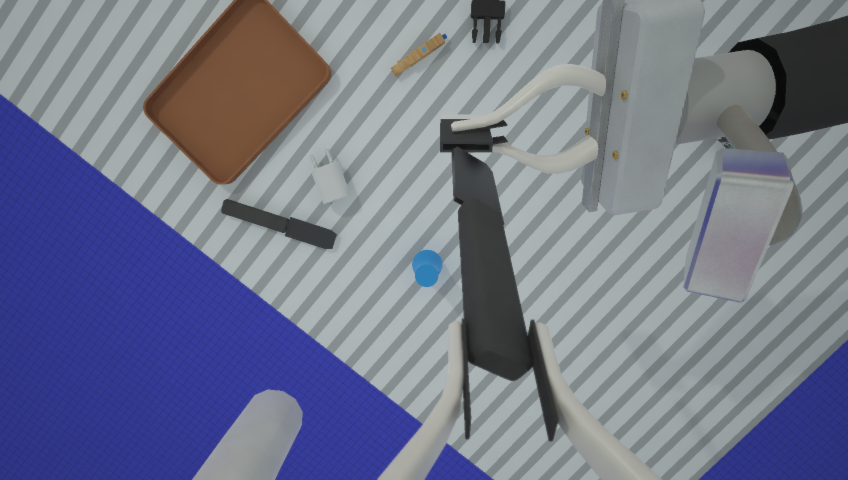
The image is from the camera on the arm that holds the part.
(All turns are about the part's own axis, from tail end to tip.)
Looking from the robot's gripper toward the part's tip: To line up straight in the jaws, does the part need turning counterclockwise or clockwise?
Counterclockwise
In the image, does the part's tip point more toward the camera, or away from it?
Away
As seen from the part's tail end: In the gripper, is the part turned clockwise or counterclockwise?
Clockwise
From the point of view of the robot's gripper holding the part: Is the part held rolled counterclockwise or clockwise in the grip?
Clockwise
